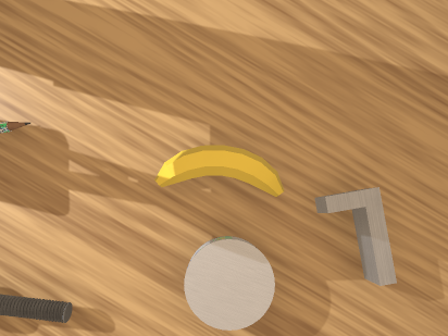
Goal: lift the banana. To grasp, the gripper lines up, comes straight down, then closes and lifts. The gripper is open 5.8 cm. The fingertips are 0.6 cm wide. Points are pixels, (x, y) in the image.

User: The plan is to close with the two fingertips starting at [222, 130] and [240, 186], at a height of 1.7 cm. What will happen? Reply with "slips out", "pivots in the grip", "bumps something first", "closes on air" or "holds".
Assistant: slips out
